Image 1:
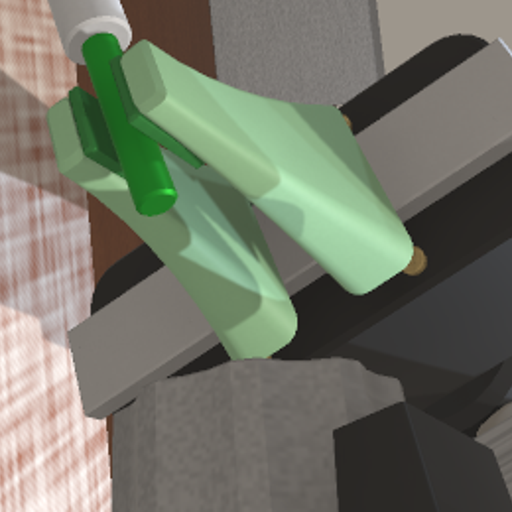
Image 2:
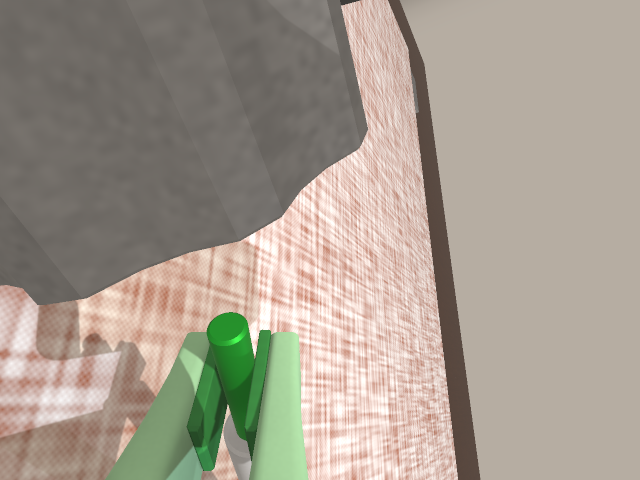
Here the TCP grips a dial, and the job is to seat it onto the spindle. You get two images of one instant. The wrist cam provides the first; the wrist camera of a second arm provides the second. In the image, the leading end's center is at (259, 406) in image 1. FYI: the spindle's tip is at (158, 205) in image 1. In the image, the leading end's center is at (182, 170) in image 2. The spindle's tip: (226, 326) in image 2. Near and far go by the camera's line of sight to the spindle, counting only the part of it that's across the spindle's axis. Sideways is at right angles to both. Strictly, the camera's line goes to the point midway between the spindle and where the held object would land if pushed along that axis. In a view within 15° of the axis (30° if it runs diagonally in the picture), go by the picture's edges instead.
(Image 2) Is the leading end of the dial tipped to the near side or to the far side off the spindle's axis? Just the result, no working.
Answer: Near side
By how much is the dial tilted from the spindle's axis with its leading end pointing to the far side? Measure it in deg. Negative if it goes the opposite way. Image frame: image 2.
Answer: -12
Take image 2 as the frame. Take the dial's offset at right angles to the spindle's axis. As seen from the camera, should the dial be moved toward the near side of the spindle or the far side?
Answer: far
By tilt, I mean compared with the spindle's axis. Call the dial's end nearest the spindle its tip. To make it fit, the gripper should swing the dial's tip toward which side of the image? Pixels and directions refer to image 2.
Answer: Left
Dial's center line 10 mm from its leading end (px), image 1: (267, 500)
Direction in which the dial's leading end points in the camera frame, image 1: [-0.09, -0.77, 0.63]
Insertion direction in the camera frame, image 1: [-0.37, -0.69, 0.62]
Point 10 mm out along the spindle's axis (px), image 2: (215, 277)
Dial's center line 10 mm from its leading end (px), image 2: (123, 54)
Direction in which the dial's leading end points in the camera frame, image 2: [0.27, 0.81, 0.52]
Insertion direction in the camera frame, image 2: [0.01, 0.77, 0.63]
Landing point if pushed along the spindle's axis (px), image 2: (229, 353)
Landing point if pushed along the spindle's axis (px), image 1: (183, 209)
